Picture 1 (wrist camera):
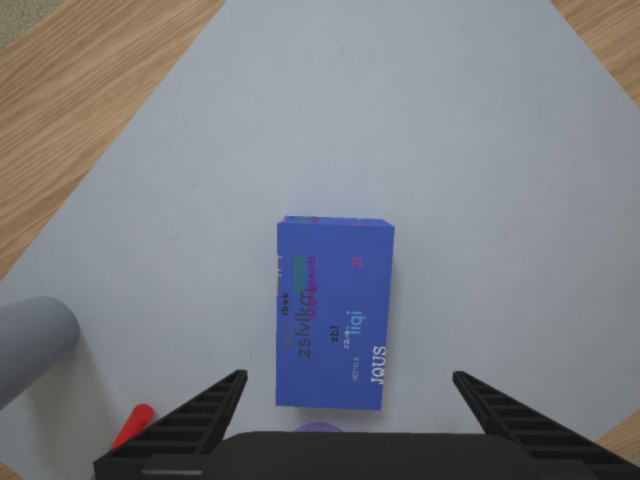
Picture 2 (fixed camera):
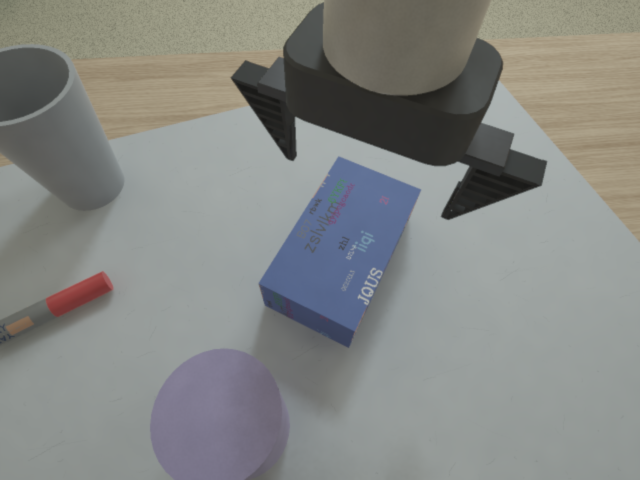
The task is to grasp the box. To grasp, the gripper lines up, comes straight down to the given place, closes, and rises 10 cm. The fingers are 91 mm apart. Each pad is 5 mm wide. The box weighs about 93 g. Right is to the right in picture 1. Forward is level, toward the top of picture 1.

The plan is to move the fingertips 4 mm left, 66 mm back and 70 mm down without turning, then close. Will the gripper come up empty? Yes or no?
Yes

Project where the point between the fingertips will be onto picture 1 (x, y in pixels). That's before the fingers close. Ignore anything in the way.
(334, 401)

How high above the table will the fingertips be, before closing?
32 mm

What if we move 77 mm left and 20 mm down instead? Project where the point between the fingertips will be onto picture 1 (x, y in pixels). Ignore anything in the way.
(196, 349)

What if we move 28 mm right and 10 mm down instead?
(405, 363)

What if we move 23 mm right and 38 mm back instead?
(397, 449)

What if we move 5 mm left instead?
(338, 375)

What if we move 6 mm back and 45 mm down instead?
(343, 339)

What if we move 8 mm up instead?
(350, 386)

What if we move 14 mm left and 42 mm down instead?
(319, 330)

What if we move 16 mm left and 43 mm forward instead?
(312, 281)
